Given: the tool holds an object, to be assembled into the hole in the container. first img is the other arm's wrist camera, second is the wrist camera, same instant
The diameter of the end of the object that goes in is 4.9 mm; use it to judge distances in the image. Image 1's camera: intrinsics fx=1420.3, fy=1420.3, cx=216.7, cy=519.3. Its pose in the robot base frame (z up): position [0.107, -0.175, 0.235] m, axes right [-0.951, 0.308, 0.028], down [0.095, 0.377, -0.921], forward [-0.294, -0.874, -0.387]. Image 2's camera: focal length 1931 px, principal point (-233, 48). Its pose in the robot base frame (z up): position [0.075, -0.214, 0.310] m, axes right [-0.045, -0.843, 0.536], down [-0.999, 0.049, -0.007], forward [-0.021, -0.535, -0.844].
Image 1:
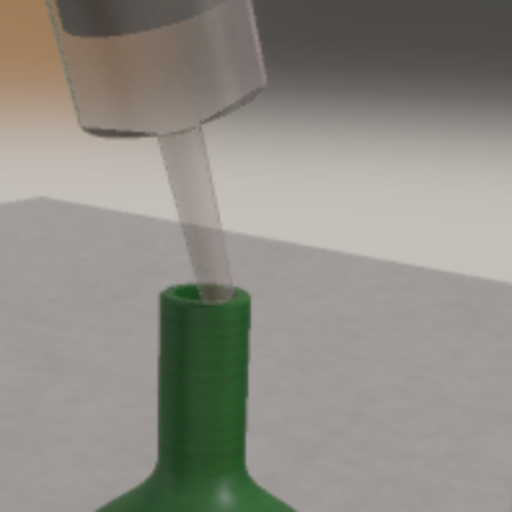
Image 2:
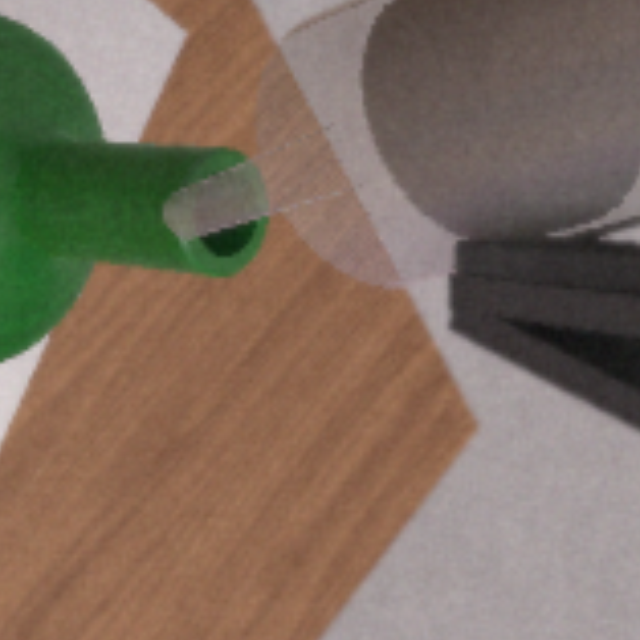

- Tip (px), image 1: (217, 296)
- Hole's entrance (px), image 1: (205, 293)
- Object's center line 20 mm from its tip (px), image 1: (178, 129)
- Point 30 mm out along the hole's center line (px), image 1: (212, 25)
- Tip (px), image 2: (183, 215)
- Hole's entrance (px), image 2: (226, 212)
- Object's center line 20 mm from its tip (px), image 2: (343, 156)
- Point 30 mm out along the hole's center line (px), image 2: (538, 240)
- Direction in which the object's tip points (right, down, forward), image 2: [-0.39, 0.29, 0.87]
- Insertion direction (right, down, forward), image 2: [-0.54, 0.01, 0.84]
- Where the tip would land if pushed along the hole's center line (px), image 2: (173, 214)
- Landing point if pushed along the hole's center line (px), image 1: (217, 305)
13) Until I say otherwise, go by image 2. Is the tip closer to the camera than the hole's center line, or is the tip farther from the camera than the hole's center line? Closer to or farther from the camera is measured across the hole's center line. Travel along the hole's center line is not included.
Closer
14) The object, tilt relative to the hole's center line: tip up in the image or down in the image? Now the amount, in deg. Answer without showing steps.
15° down
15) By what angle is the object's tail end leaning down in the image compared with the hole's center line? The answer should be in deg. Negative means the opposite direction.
-15
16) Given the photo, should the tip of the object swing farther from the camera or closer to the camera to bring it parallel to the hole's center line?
Closer
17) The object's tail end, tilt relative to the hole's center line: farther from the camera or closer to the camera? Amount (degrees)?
10° closer
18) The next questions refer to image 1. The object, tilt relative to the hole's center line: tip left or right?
Right
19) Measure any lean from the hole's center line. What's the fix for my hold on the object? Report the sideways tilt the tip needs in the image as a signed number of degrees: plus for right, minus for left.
-14°
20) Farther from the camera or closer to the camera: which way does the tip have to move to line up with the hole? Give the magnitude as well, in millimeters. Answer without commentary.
6 mm farther
